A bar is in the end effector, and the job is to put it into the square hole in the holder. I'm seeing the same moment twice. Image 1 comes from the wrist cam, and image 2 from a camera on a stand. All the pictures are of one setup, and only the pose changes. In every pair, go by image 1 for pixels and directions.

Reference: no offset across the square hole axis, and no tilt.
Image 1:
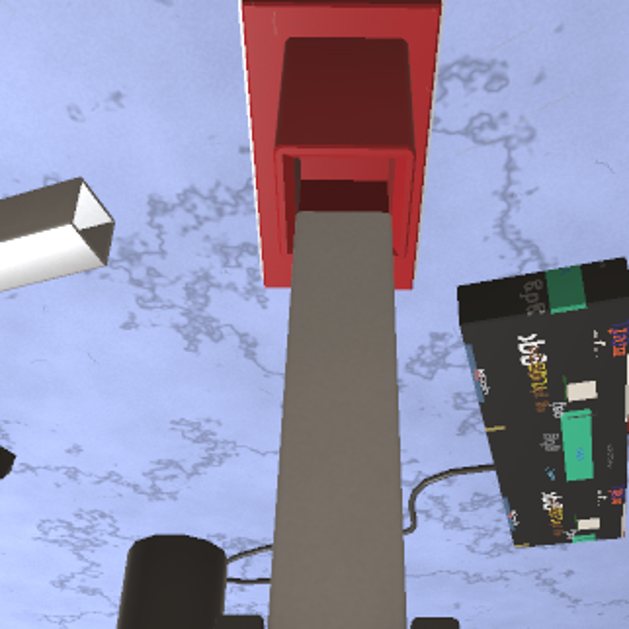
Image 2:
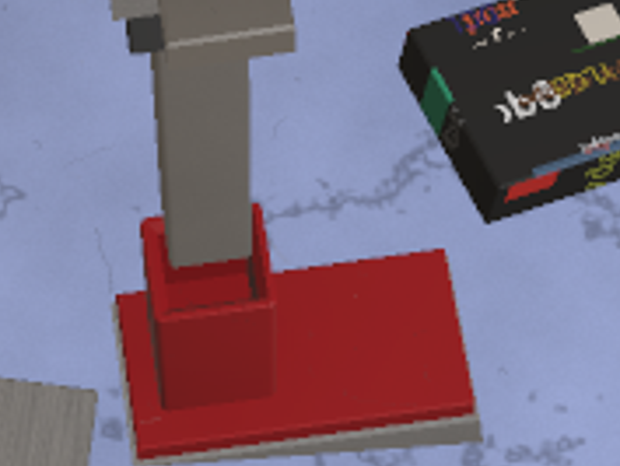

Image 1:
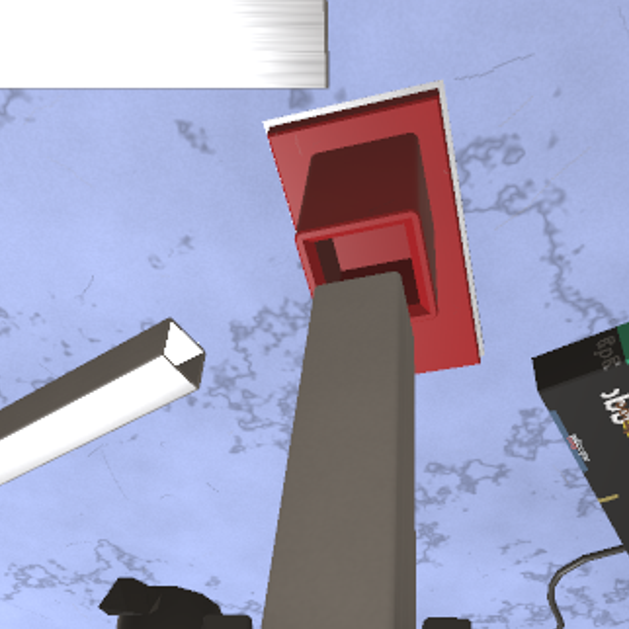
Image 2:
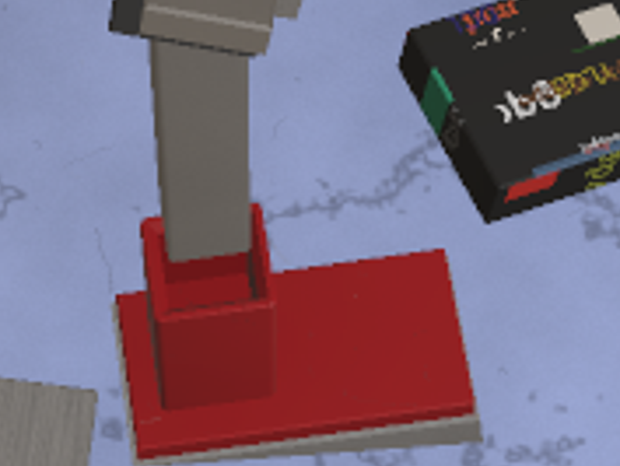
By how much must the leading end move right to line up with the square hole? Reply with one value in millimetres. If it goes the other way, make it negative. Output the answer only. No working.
0.1
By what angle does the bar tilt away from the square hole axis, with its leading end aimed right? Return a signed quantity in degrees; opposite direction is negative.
0
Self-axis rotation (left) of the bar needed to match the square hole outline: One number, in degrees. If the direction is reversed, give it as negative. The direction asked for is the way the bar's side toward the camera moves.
0
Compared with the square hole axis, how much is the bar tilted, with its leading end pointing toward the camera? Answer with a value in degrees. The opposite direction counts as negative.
0
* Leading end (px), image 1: [365, 316]
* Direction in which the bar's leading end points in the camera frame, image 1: [0.07, -0.69, 0.72]

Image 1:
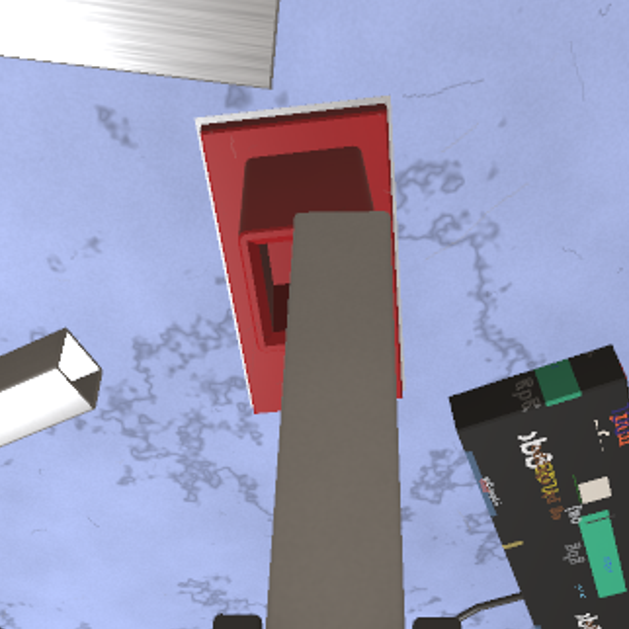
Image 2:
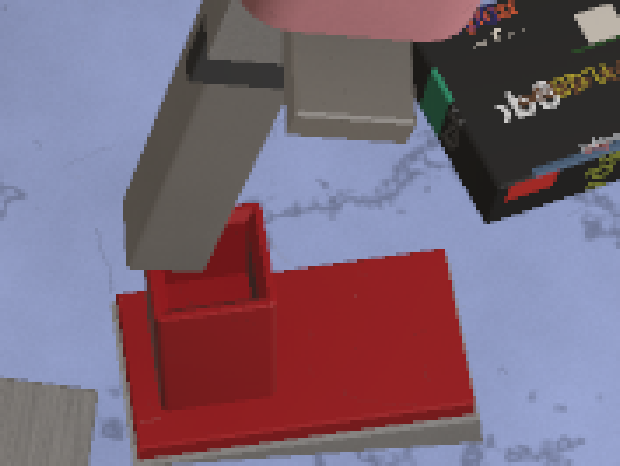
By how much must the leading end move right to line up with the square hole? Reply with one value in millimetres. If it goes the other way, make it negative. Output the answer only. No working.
-5.4
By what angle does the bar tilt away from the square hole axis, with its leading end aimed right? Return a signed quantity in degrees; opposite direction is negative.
5
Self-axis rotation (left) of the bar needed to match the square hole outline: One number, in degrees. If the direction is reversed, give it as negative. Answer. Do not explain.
3
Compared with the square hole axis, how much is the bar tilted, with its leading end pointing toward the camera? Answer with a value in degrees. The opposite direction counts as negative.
14
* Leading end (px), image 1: [343, 250]
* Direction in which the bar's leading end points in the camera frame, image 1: [0.02, -0.81, 0.59]
